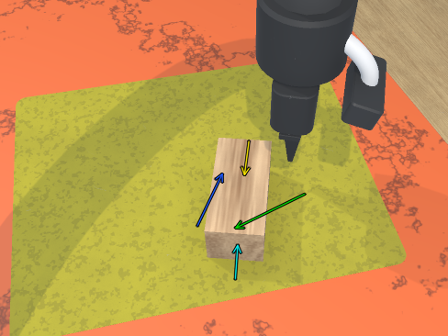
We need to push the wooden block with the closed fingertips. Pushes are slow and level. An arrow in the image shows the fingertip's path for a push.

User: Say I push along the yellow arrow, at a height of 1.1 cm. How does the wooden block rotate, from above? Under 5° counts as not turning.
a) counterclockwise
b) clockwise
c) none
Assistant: c

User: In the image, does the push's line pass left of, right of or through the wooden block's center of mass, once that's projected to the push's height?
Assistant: Through it

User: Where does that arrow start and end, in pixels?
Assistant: From (248, 141) to (244, 174)
